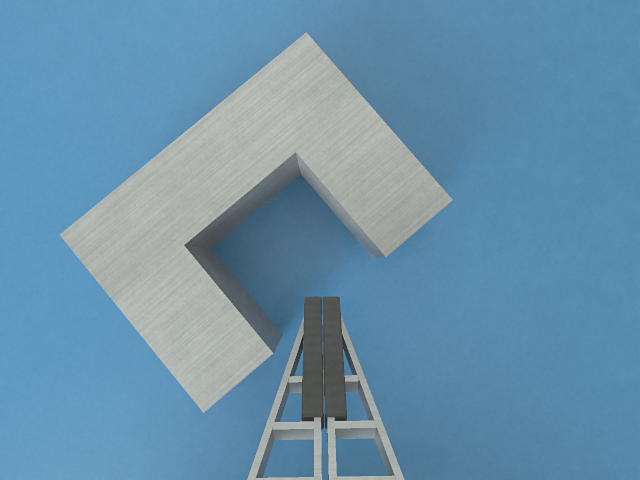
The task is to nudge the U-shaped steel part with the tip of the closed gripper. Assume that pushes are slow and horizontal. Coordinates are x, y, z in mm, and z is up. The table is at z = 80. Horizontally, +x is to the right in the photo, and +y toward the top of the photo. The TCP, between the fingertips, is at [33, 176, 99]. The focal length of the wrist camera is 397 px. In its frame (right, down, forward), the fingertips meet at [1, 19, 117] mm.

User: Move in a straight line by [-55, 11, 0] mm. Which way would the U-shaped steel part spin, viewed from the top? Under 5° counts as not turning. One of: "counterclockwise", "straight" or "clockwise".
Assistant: clockwise

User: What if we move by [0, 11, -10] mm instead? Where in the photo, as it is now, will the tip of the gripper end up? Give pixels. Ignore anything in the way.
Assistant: [322, 265]

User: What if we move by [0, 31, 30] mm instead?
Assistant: [322, 177]
